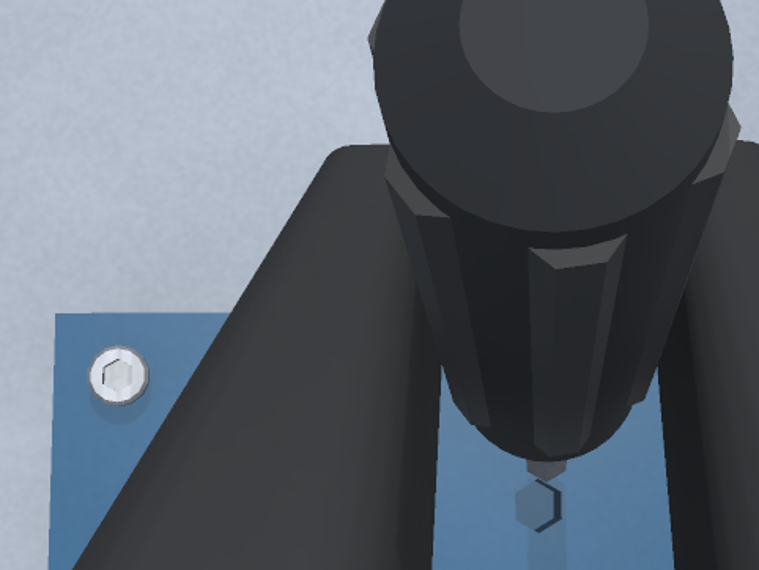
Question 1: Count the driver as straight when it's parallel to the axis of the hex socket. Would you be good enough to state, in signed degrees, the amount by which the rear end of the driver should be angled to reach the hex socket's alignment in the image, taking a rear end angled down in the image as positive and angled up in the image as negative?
+7°
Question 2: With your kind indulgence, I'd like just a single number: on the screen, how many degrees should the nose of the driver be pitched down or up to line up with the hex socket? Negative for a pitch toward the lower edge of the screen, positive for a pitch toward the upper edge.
+7°
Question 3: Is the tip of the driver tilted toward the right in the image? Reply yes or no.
yes
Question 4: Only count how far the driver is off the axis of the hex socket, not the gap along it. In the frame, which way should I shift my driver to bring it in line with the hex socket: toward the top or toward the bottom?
bottom
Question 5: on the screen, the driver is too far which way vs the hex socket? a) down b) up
b
